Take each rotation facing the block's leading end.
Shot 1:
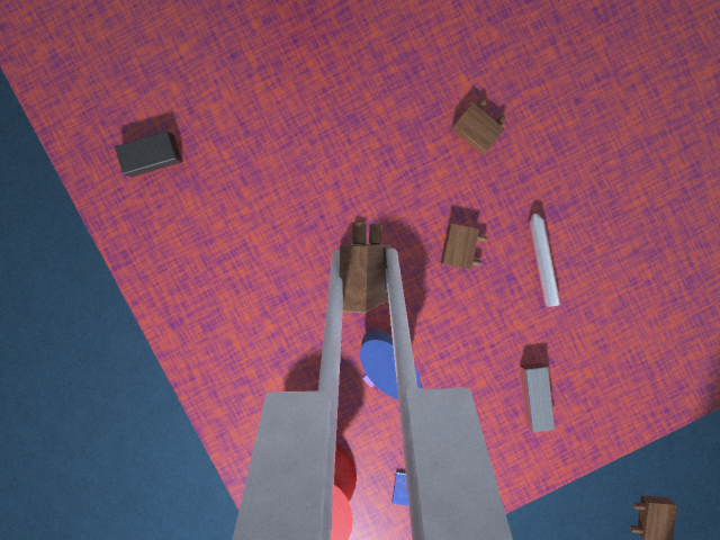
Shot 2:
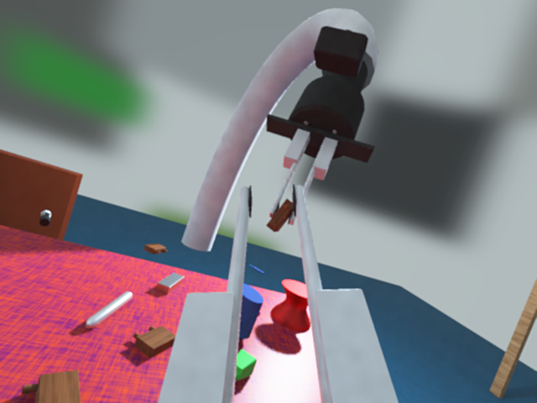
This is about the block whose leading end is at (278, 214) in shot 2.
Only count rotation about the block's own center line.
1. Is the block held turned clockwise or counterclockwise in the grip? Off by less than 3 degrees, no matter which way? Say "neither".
Clockwise

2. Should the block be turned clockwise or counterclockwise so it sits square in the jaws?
Counterclockwise
